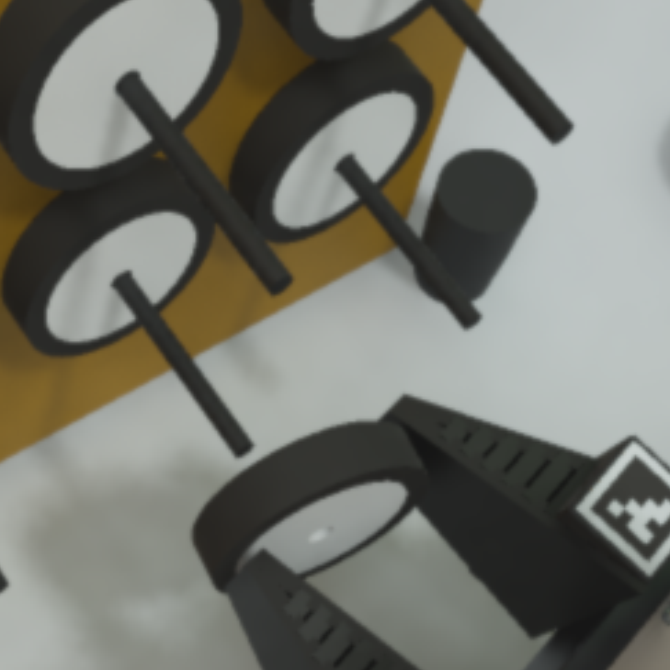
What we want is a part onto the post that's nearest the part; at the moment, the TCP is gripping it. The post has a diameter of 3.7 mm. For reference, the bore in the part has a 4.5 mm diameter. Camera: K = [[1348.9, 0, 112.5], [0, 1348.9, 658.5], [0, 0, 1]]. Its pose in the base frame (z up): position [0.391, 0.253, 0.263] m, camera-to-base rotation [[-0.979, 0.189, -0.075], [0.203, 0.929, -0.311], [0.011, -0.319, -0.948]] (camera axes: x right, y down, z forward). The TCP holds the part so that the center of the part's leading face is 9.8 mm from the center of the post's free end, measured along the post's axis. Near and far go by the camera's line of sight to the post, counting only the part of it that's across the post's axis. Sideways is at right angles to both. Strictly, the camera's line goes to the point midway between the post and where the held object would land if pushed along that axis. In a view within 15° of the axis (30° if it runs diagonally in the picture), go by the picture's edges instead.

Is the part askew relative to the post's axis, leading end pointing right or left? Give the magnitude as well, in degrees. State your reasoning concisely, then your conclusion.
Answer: Leading end at [296, 486]
10 mm back along its center line: [322, 538]
If it were straight, that would be at [331, 534]
The difference has a component of 8.9 px left
At about 6.3 px/mm, that's 8.9 / 6.3 = 1.4 mm
Its tail end leans asin(1.4 / 10) = 8° that way, so its leading end points right
Final answer: 8° right

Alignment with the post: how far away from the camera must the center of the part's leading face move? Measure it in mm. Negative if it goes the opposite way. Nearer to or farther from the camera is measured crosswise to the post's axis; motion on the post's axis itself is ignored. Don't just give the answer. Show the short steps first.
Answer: Leading end at [296, 486], post at [244, 451]
Gap along the axis ≈ 9.8 mm
Pushed straight on, it lands at [263, 441]
Its miss has a component of 2.7 px away from the camera
Scale that way ≈ 2.02 px/mm
Offset = 2.7 / 2.02 = 1.3 mm
Final answer: -1.3

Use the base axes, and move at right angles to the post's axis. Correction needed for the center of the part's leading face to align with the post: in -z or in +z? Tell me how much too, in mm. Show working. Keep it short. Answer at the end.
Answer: Move right ≈ -3.3 mm, along [-0.88, -0.32, 0.36]
Move away from the camera ≈ -1.3 mm, along [-0.34, -0.12, -0.93]
z: -3.3 × 0.36 + -1.3 × -0.93 = 0.0 mm
Final answer: 0.0 mm

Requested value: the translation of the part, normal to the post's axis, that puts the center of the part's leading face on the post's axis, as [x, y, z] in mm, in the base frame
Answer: [3.4, 1.2, 0.0]

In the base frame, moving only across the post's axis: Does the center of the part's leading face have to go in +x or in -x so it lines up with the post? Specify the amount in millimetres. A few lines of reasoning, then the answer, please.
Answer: Move right ≈ -3.3 mm, along [-0.88, -0.32, 0.36]
Move away from the camera ≈ -1.3 mm, along [-0.34, -0.12, -0.93]
x: -3.3 × -0.88 + -1.3 × -0.34 = 3.3 mm
Final answer: 3.3 mm +x

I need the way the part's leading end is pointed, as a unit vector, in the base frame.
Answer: [0.20, -0.98, 0.00]

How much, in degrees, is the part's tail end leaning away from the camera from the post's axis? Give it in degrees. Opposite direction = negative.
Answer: -3

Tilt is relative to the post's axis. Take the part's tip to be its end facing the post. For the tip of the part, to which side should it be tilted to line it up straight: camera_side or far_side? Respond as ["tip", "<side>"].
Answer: ["tip", "camera_side"]

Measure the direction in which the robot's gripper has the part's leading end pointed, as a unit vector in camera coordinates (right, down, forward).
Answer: [-0.39, -0.87, 0.29]

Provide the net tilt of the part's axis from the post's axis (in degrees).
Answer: 9
